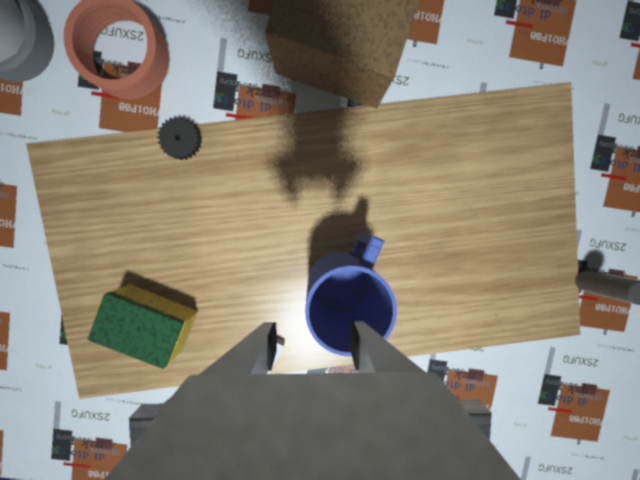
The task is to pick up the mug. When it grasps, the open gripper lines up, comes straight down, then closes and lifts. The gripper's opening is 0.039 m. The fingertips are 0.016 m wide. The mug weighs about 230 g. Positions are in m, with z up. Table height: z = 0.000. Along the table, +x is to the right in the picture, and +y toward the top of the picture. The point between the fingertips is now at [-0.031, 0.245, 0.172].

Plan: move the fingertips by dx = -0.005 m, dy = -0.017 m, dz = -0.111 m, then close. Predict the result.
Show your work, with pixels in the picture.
Open fingertips: [288, 300] and [328, 300]
Their height above the table: 0.061 m
Way in: clear.
The fingers overlap it by 0.037 m from their tips.
Width at the pads: 0.004 m
Once gripped, the pads press on it head-on.
Weight: about 230 g
Center of mass: [345, 287], 0.040 m horizontally from the middle of where it's gripped
The pads can hold that.
Answer: It's held firmly, and lifts cleanly.

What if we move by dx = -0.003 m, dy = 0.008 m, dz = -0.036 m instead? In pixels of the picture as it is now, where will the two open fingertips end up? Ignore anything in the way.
[280, 300] and [338, 300]

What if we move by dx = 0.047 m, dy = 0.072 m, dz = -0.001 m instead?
[366, 199] and [441, 200]

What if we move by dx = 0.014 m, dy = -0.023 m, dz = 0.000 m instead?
[303, 378] and [375, 377]

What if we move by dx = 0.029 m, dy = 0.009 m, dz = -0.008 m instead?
[331, 313] and [399, 313]

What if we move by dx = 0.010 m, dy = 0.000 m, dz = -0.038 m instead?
[299, 310] and [356, 310]

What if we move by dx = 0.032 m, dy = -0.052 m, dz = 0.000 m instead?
[336, 427] and [406, 426]

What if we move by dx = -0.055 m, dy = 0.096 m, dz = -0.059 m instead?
[211, 172] and [264, 173]

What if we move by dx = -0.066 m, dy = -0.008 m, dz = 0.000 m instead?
[151, 351] and [226, 351]
